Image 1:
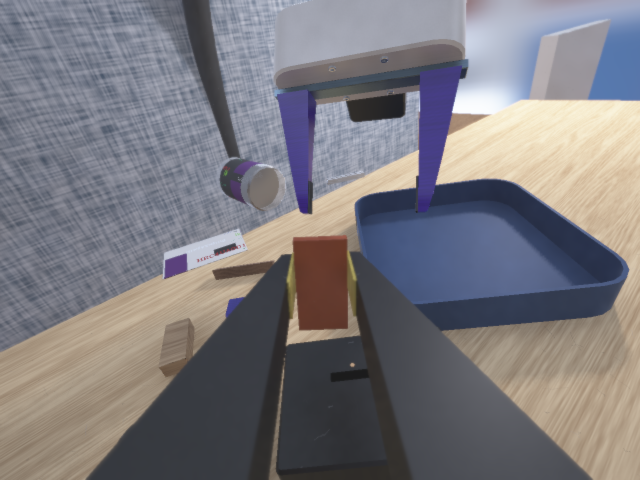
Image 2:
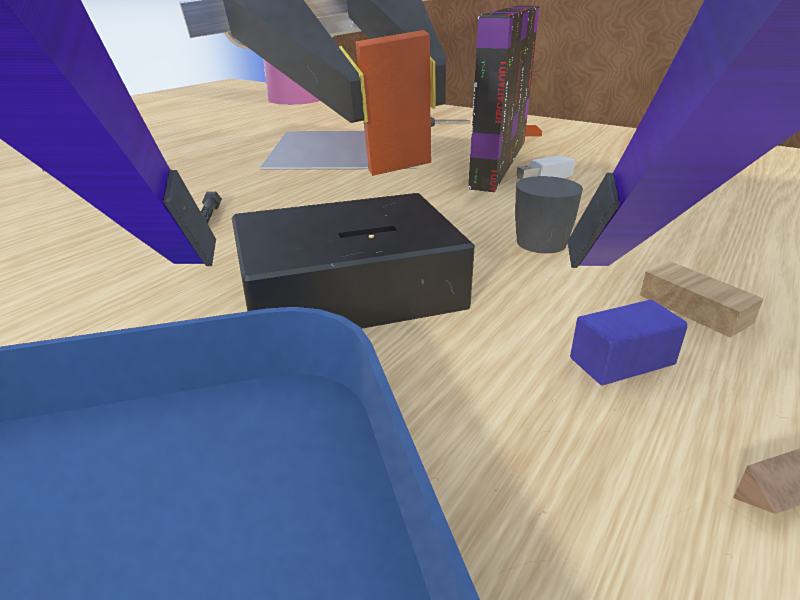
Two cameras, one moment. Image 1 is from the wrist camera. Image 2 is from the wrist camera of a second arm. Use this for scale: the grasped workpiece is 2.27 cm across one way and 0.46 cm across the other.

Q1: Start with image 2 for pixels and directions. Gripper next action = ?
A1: Tilt the grasped workpiece's rear end 3.1° to the right and 13.2° away from the viewer, pivoting on its lower end. Move the grasped workpiece 1.3 cm to the left and 0.5 cm away from the viewer. Then push it straight in.

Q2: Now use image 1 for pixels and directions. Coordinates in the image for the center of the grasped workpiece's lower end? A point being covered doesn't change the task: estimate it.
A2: (323, 326)

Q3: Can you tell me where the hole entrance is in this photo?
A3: (353, 374)

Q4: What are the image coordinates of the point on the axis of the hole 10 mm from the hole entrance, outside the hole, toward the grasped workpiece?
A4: (351, 362)

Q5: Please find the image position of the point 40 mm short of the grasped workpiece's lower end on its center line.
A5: (320, 248)

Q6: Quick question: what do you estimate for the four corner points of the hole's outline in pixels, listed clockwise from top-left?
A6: (330, 372), (376, 367), (378, 376), (330, 382)

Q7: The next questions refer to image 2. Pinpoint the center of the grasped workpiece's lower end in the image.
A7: (400, 166)

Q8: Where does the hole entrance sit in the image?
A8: (367, 231)

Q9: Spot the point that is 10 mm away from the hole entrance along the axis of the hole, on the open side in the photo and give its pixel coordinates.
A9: (366, 207)

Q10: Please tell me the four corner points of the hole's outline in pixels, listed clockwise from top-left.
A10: (337, 232), (393, 225), (397, 230), (340, 237)

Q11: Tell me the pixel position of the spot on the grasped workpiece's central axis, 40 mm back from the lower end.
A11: (393, 53)

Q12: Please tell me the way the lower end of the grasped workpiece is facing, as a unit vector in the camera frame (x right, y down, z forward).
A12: [0.05, 0.72, 0.69]

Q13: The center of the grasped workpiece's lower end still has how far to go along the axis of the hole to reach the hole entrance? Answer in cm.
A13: 2.7 cm

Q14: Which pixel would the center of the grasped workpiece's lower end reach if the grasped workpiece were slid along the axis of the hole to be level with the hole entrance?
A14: (400, 236)

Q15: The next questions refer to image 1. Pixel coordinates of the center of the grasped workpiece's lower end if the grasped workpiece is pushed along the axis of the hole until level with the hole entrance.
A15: (331, 362)
